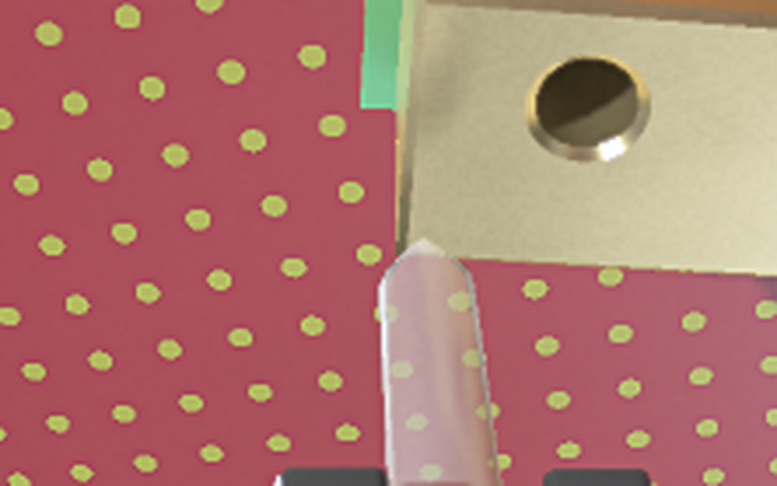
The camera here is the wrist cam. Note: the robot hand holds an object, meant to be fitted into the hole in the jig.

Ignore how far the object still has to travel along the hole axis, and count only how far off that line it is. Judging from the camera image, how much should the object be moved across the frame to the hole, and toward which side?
19.4 mm toward the right
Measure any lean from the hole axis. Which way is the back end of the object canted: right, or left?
It's canted right.
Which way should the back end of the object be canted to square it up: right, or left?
It should be canted left.
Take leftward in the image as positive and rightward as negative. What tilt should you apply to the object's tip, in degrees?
-3°
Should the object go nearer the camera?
Yes
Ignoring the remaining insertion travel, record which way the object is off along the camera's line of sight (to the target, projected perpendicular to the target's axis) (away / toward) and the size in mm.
Away, 8.8 mm
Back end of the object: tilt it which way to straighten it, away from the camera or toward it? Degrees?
Away from the camera, 6°
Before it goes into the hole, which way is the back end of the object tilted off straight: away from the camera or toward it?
The back end is tilted 6° toward the camera.
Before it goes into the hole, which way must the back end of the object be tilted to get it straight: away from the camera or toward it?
The back end must be tilted 6° away from the camera.
